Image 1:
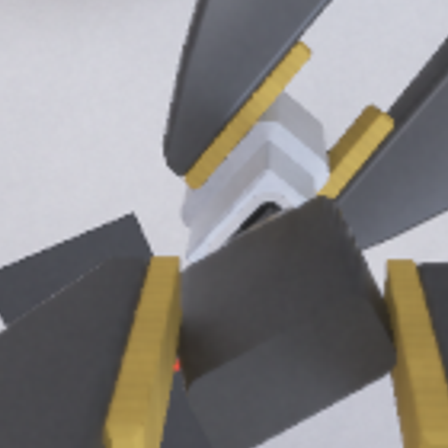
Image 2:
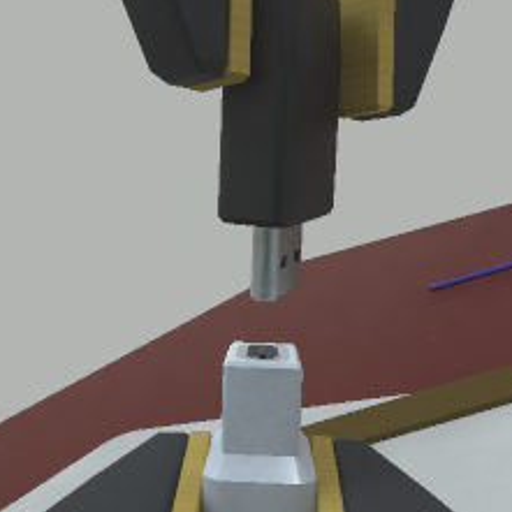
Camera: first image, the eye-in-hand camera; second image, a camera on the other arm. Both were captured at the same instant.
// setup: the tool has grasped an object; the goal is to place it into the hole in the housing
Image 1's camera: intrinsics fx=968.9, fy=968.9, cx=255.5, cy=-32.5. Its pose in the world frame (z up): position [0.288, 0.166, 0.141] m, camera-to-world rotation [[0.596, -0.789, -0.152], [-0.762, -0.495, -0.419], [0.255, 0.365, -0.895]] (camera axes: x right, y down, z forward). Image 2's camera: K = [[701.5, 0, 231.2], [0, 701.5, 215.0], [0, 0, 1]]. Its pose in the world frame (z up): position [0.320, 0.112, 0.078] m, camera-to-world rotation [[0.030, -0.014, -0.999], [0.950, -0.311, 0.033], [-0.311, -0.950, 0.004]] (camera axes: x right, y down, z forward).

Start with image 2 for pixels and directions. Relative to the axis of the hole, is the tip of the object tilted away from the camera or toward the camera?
Away
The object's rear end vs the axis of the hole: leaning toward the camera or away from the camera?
Toward
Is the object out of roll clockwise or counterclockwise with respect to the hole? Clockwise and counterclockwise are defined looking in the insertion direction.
Clockwise
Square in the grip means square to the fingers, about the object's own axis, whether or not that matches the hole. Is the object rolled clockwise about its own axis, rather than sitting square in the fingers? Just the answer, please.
No
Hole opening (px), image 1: (250, 235)
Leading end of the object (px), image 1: (263, 234)
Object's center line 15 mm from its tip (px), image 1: (276, 299)
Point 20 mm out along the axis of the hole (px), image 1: (241, 353)
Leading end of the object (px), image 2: (275, 292)
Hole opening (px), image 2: (262, 351)
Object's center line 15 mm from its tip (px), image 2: (283, 128)
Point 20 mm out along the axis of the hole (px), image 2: (268, 146)
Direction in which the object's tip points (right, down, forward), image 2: [-0.04, 0.99, 0.12]
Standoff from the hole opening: 6.0 mm
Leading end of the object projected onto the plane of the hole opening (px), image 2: (274, 357)
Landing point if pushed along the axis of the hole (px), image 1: (264, 205)
